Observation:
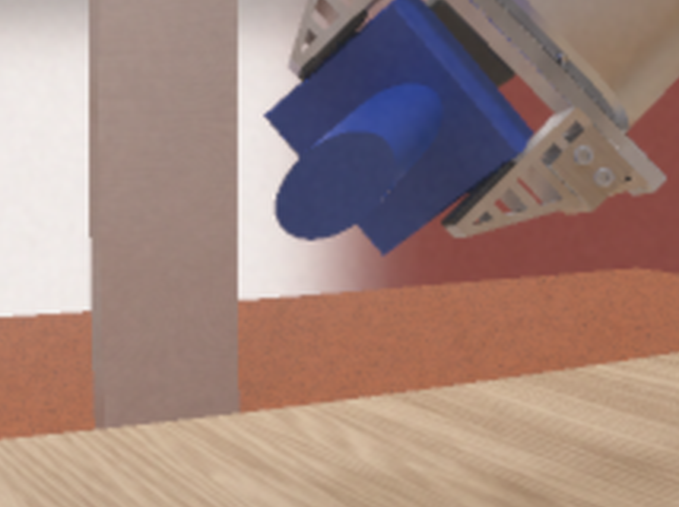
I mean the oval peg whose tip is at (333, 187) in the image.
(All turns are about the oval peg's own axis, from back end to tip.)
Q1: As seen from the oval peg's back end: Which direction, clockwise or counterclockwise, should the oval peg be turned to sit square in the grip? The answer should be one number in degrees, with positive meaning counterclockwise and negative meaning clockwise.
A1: -4

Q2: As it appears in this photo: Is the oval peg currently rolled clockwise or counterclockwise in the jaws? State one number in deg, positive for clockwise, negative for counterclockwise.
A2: 4
